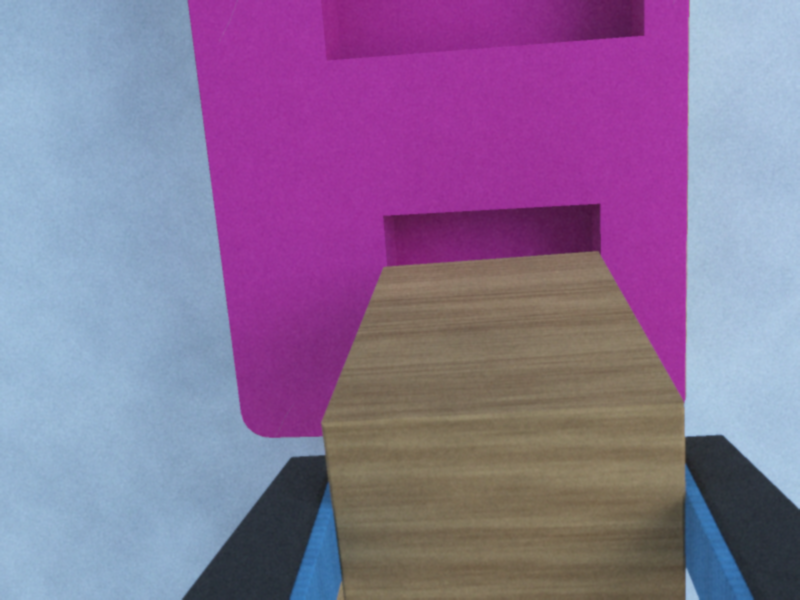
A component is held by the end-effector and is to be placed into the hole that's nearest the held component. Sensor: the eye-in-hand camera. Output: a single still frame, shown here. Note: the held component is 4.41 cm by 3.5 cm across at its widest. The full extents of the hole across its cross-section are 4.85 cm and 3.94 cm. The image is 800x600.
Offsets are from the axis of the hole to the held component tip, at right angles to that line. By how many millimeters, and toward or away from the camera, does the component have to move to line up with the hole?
4.9 mm toward the camera.
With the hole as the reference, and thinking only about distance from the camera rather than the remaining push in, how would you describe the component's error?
Further from the camera than the target
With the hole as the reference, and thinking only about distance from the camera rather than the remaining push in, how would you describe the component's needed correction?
Closer to the camera
